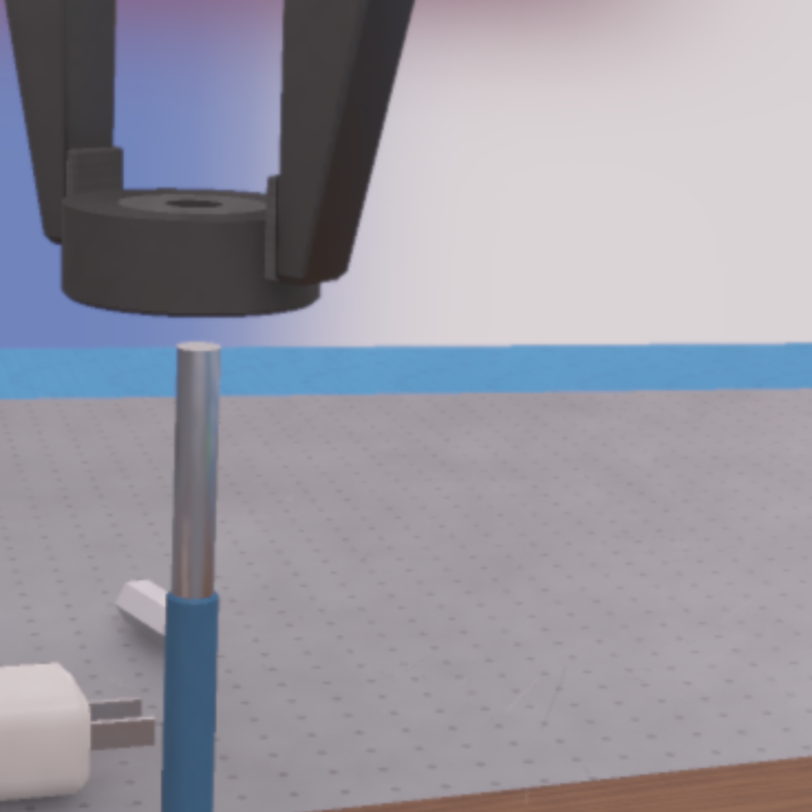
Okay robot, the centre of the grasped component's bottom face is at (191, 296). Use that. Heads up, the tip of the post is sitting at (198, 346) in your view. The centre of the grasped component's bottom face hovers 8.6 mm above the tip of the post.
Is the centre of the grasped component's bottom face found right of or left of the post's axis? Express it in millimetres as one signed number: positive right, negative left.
-1.3
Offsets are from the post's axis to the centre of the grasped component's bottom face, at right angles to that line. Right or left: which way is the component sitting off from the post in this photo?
left
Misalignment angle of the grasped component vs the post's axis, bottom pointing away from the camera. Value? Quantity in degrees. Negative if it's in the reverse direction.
0
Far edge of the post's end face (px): (198, 342)
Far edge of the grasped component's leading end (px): (192, 275)
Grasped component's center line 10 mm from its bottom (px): (192, 231)
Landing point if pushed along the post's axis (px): (190, 351)
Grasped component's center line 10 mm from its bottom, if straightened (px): (192, 231)
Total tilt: 0°
